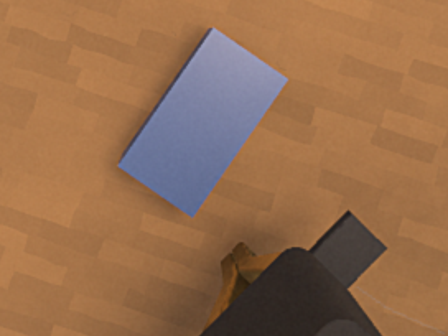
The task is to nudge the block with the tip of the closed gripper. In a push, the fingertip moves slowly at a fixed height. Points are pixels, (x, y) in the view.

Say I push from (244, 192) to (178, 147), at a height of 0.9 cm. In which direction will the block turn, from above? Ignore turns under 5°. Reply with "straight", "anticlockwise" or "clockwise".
clockwise
